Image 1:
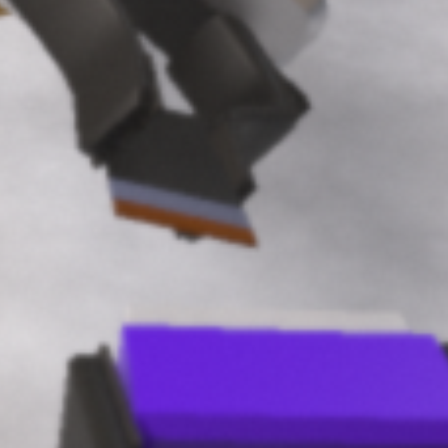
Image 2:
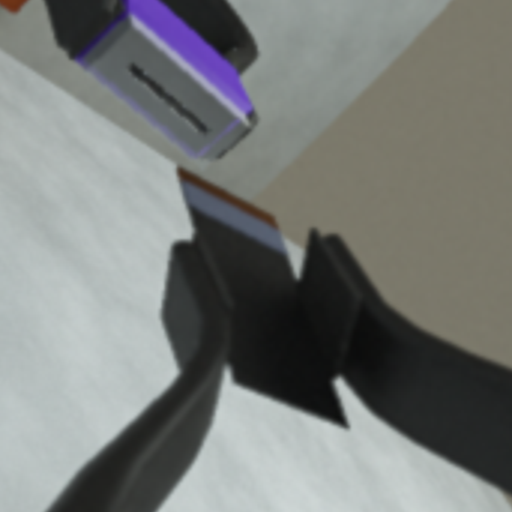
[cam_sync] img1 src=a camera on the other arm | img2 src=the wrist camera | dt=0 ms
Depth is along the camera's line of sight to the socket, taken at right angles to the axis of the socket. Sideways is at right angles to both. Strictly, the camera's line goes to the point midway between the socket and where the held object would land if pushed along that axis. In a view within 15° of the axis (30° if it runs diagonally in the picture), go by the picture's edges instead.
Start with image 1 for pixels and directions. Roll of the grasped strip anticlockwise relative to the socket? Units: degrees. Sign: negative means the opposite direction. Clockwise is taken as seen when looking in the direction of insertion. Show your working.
Across its tip, its midline runs from (115, 213) to (257, 246)
Matched to the socket, that would run from (112, 226) to (260, 233)
So it's rolled about 11° anticlockwise
Answer: 11
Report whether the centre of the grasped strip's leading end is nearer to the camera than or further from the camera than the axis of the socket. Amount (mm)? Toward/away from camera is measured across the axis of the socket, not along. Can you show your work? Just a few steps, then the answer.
Image 1: tip at (187, 230), socket at (258, 356)
Image 2: tip at (226, 193), socket at (169, 101)
Let g be the gap along the axis, d the offset away from image 1's camera, and s the offset to the right in image 1
s ≈ -3.4 mm
In image 1 it looks 18.2 mm out along the axis: 0.57 g - 0.82 d - 0.02 s = 18.2
In image 2 it looks 4.2 mm across the axis (right is positive): -1.0 d - 0.07 s = 4.2
Solving: g = 26.1 mm, d = -4.0 mm
Answer: 4.0 mm nearer
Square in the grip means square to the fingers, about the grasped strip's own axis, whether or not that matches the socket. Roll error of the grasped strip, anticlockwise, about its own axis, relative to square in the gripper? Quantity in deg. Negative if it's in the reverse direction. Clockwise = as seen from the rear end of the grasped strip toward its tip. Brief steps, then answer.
Across its tip, its midline runs from (115, 213) to (257, 246)
Square in the fingers, that would run from (134, 183) to (237, 274)
So it's rolled about 28° clockwise
Answer: -28
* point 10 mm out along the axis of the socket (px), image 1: (243, 310)
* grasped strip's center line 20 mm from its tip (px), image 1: (167, 166)
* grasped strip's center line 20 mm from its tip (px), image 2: (253, 276)
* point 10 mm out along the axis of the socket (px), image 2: (179, 130)
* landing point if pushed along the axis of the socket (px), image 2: (196, 108)
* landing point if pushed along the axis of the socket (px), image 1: (220, 338)
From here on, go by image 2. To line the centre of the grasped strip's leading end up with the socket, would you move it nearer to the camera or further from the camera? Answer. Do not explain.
nearer
